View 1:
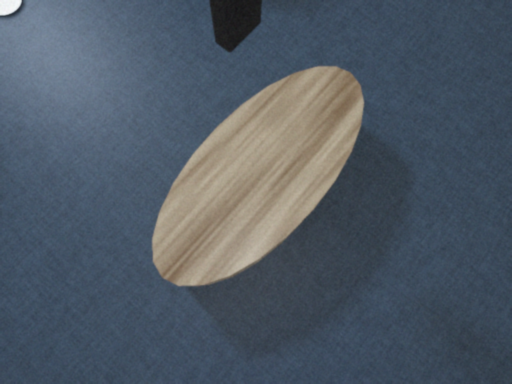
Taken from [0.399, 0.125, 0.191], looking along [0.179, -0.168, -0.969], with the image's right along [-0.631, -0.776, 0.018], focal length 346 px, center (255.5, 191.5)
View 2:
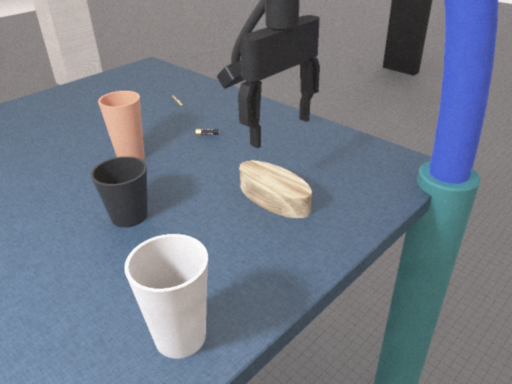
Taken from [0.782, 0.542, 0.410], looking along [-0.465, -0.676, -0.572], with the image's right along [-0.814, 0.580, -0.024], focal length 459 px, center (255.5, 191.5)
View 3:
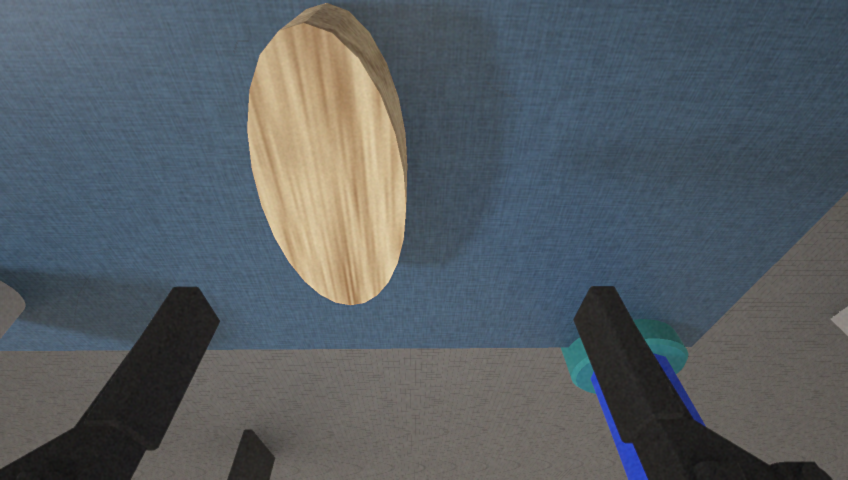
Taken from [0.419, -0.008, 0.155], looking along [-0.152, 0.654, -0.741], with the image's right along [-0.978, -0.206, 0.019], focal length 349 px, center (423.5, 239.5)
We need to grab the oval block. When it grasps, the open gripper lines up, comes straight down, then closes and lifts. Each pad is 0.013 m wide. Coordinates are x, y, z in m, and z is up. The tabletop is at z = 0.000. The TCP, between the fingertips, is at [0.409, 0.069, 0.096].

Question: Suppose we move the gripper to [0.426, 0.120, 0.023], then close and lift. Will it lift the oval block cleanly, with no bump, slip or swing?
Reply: Yes
